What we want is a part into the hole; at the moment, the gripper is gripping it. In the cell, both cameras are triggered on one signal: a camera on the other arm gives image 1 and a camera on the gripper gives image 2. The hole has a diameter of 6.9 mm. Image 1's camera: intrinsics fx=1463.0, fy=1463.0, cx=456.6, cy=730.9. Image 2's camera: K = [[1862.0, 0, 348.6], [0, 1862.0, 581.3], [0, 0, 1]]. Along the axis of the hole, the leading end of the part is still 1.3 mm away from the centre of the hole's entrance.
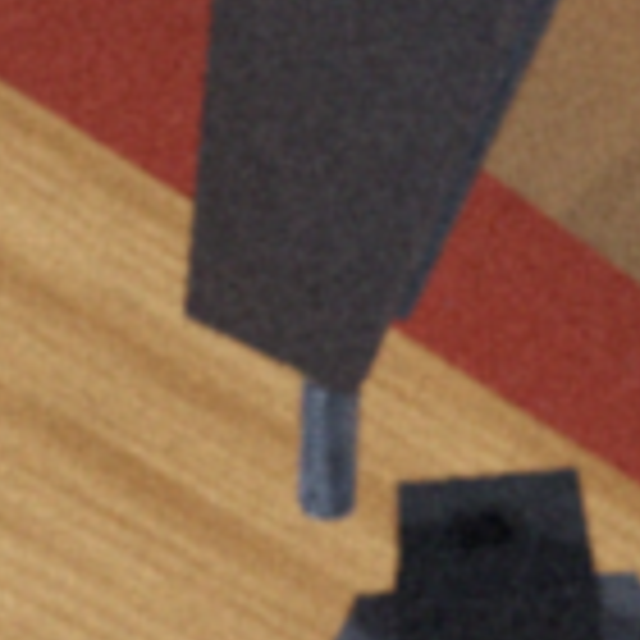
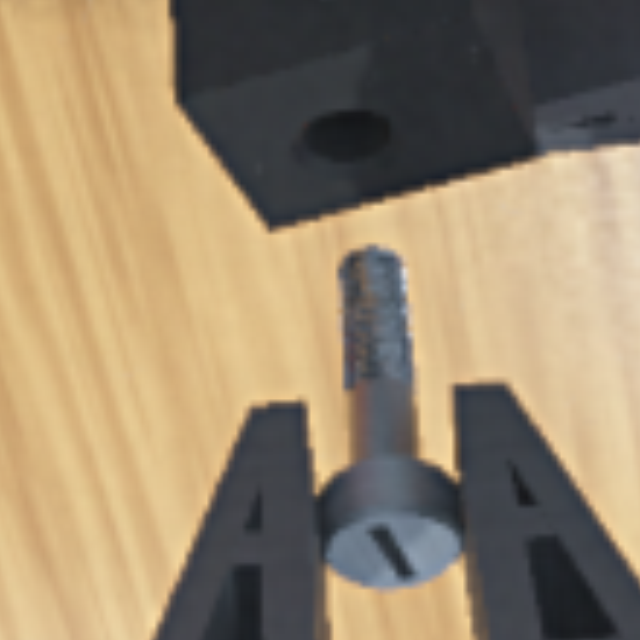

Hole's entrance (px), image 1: (479, 523)
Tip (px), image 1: (326, 507)
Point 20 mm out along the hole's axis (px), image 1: (463, 331)
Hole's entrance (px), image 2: (348, 145)
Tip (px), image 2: (371, 267)
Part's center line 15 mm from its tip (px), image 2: (381, 402)
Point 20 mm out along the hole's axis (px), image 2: (367, 366)
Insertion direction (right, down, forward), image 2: [-0.07, -0.91, 0.40]
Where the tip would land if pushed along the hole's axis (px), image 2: (370, 255)
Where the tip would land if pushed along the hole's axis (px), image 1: (328, 518)
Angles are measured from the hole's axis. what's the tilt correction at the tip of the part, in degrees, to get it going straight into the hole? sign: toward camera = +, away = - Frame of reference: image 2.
+10°
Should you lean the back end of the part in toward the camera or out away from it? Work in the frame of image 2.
away
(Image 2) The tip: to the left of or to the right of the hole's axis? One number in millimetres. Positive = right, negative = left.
1.0
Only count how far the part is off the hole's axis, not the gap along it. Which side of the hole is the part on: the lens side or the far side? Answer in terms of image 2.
the far side
